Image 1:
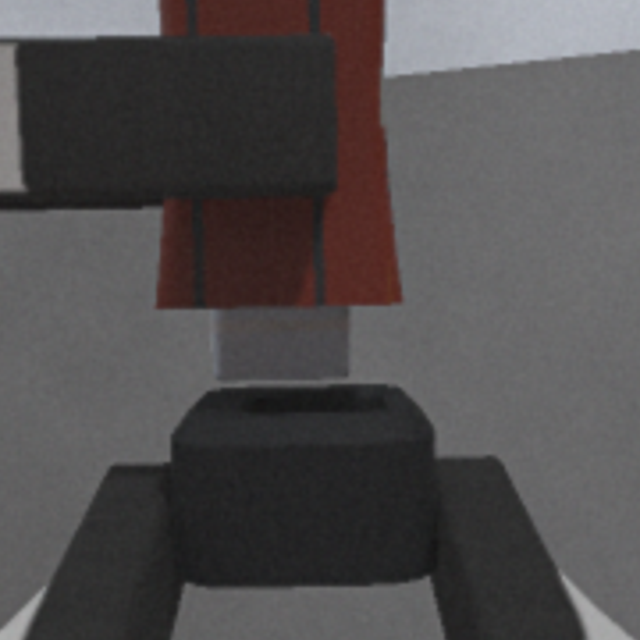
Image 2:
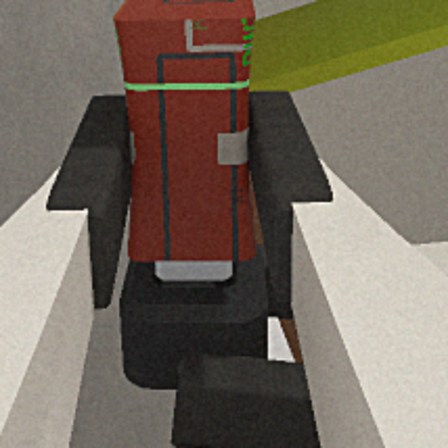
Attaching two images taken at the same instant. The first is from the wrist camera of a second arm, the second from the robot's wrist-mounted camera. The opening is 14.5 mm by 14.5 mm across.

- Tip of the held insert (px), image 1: (283, 372)
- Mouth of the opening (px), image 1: (318, 400)
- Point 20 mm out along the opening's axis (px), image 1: (314, 211)
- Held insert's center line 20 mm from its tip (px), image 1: (278, 181)
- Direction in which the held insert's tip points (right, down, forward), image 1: [0.02, 0.99, 0.11]
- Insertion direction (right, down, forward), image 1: [0.02, 0.99, 0.11]
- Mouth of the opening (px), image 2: (196, 260)
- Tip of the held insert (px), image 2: (195, 258)
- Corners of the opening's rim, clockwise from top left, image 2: (163, 240), (232, 239), (233, 284), (155, 284)
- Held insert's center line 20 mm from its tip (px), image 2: (192, 161)
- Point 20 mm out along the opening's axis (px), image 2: (193, 167)
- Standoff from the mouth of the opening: 3 mm
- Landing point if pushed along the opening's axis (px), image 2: (196, 272)
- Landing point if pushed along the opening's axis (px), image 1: (284, 401)
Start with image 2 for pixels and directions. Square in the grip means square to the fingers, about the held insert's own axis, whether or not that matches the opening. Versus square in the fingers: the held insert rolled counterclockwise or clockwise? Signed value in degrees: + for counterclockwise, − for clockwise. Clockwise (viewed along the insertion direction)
-3
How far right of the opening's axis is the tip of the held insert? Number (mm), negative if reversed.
0
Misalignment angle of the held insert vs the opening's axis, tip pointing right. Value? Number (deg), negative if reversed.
0
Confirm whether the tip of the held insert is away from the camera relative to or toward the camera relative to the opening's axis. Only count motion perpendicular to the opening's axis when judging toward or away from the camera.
Toward
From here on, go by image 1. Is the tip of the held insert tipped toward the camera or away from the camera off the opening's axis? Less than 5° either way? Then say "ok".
ok
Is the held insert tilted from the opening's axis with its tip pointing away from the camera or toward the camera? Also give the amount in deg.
0°
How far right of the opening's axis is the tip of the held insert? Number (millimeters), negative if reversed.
-4
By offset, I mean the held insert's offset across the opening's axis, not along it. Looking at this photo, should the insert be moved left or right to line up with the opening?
It should be moved right.
